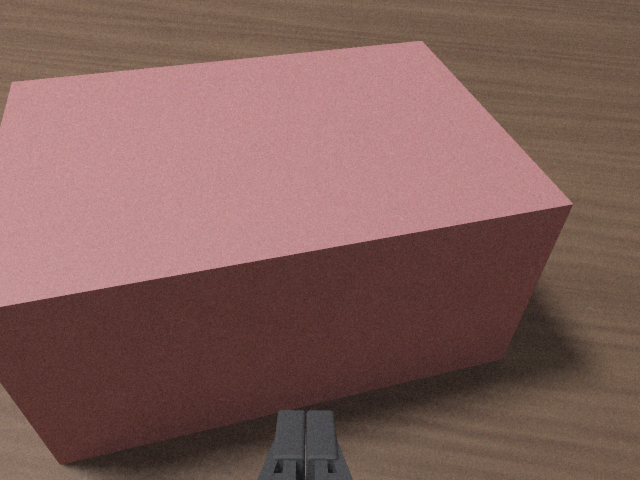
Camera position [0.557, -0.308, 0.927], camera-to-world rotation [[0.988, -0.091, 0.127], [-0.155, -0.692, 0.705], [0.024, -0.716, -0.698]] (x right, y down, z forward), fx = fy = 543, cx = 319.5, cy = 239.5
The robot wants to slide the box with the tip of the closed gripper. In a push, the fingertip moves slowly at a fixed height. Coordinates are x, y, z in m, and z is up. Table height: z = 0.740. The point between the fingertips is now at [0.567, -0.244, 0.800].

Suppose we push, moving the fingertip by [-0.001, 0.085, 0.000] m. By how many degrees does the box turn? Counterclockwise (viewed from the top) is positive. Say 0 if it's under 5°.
0
